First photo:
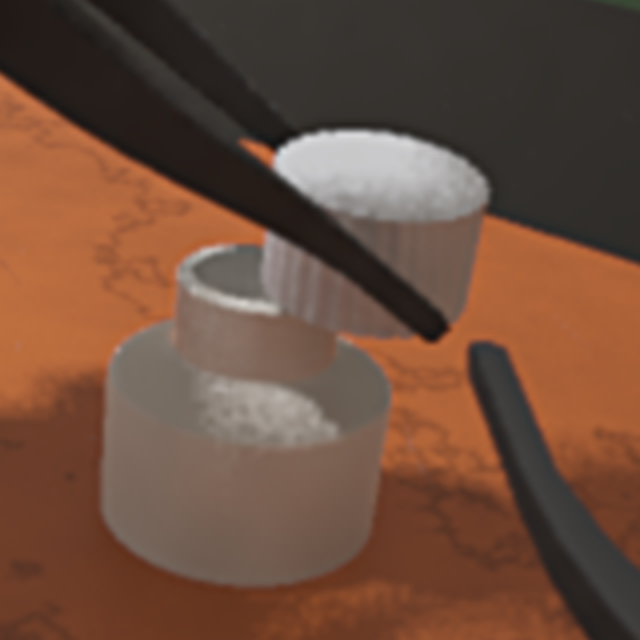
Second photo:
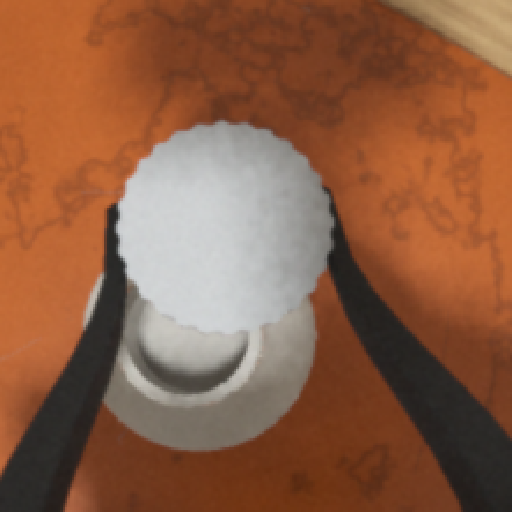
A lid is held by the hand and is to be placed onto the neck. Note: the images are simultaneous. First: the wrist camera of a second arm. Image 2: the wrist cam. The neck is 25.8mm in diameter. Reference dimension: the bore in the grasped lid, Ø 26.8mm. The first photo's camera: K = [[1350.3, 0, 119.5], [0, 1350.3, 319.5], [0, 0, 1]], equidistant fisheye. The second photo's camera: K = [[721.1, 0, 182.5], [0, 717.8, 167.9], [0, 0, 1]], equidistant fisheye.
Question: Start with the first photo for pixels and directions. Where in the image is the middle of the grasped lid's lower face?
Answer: (364, 285)

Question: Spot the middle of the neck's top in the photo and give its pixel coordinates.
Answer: (261, 274)

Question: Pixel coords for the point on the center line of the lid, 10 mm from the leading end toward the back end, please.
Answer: (374, 226)

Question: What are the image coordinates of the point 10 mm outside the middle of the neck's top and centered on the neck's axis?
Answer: (266, 213)

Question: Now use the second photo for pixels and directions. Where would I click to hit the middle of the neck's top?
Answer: (186, 333)

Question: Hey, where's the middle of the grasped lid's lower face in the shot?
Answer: (222, 244)

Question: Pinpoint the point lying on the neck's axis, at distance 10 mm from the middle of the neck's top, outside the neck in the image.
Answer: (179, 332)

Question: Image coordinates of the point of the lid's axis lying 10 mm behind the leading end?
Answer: (223, 234)

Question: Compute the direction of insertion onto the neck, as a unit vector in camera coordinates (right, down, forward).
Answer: [0.12, 0.24, 0.96]

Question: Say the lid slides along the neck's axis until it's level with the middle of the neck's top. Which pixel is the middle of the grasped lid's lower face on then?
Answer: (222, 245)

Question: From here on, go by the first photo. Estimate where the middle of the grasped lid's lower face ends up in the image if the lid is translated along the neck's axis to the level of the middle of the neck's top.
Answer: (363, 295)

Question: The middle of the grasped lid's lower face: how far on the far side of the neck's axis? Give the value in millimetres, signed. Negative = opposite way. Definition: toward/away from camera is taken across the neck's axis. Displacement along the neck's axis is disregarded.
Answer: -3.5

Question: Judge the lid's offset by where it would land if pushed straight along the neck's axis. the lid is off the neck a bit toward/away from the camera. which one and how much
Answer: toward, 3.5 mm

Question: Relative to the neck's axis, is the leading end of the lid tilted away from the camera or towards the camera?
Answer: Away

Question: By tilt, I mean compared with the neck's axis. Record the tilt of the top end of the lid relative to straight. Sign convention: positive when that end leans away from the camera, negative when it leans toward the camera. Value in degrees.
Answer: -5°

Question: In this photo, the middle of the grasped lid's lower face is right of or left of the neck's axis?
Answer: Right

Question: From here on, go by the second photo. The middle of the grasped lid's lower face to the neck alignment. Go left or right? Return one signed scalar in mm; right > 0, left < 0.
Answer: -6.2

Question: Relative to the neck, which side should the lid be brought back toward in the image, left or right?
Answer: Left

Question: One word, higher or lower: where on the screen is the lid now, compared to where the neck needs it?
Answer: higher
